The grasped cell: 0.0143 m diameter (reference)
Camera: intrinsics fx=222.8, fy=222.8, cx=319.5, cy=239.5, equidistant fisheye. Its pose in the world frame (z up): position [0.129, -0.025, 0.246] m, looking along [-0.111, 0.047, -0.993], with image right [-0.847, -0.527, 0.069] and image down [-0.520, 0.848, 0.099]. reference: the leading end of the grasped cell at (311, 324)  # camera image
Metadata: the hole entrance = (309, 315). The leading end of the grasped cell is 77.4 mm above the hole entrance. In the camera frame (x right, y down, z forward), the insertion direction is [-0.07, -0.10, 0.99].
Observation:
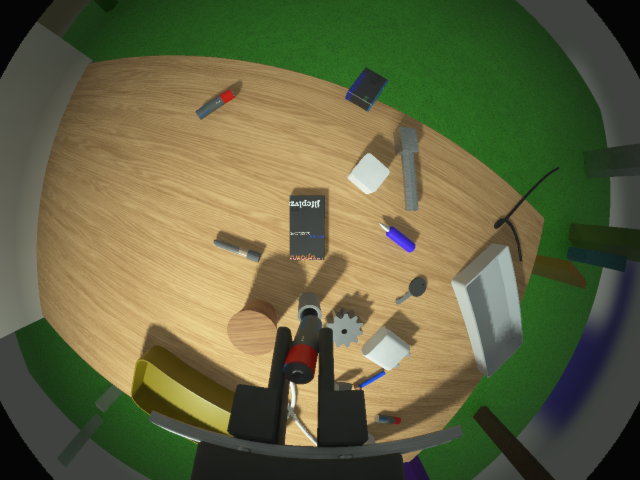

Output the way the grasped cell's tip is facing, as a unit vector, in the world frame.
[-0.13, -0.07, -0.99]
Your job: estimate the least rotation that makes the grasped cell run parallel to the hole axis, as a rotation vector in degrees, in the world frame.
[4, -8, 0]
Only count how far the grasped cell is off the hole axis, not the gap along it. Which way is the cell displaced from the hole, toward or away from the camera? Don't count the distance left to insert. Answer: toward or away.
toward
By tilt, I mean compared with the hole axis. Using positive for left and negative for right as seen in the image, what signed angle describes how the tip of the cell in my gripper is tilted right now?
-9°
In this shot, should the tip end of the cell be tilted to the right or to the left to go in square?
It should be tilted to the left.
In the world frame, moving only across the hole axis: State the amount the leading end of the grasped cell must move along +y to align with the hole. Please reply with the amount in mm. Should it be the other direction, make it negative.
+25.0
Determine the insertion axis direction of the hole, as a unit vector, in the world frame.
[0.00, 0.00, -1.00]
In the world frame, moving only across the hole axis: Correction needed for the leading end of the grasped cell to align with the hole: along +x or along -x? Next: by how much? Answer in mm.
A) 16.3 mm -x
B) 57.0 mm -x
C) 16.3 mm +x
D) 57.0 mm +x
A
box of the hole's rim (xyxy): [301, 308, 318, 323]
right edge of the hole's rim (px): (318, 315)
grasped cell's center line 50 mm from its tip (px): (298, 373)
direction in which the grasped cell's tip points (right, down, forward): [0.08, -0.09, 0.99]
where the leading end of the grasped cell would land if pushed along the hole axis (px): (308, 288)
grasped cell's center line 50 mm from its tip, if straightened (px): (315, 374)
